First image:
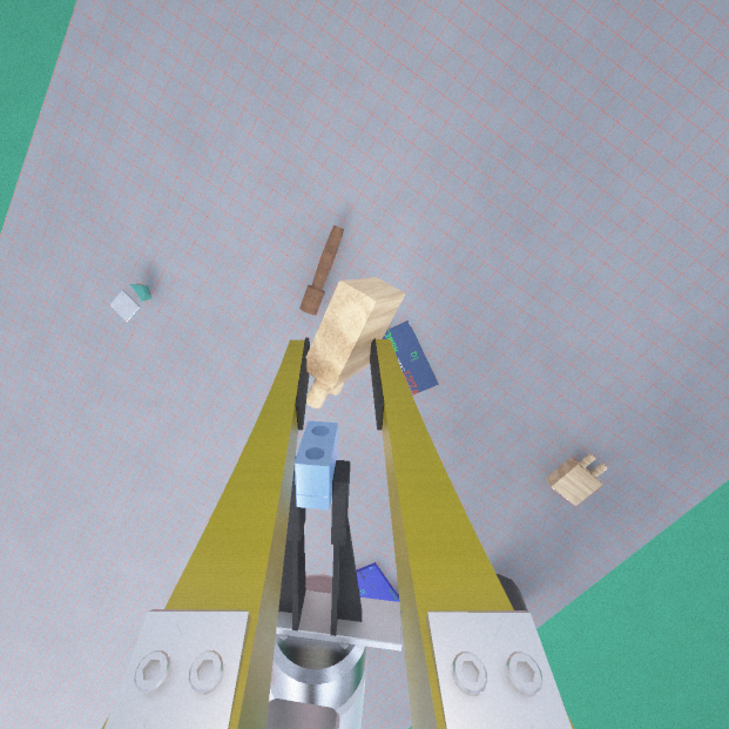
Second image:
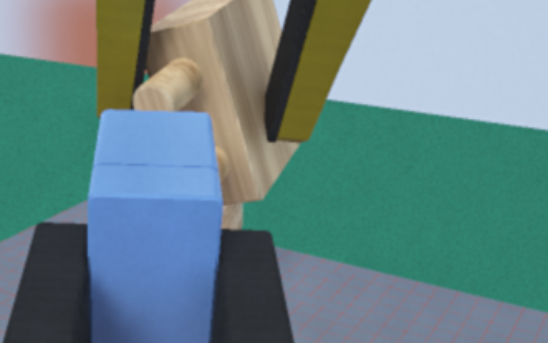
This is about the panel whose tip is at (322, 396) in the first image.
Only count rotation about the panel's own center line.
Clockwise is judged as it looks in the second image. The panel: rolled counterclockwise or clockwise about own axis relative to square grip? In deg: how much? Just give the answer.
28° counterclockwise

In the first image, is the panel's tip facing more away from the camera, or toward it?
Away

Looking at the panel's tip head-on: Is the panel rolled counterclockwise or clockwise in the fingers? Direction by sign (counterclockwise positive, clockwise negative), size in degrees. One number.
+28
